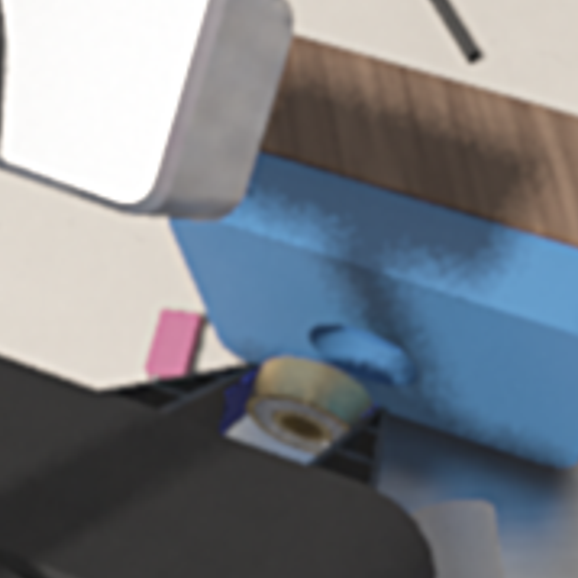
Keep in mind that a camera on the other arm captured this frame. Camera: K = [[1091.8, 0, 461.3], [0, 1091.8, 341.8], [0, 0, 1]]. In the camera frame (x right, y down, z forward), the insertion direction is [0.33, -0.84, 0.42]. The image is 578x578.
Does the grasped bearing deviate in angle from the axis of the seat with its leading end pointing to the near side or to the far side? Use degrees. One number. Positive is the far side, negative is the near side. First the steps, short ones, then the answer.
If it were straight, the grasped bearing would be seen about 70° from end-on
It's seen about 64° from end-on
Its rear end leans 70 - 64 = 6° to the near side, so its leading end points to the far side
Final answer: +6
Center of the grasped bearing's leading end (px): x=317, y=390
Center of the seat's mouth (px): x=363, y=356
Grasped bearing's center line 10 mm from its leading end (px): x=302, y=426
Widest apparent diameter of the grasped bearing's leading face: 118 px
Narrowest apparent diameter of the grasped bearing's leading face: 51 px
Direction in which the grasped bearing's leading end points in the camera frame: [0.28, -0.81, 0.51]
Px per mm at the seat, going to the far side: 1.5
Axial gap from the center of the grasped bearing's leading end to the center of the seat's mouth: 12.2 mm
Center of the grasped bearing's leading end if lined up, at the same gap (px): x=344, y=399
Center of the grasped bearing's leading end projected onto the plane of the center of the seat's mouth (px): x=336, y=347
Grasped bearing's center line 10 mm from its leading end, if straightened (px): x=300, y=427
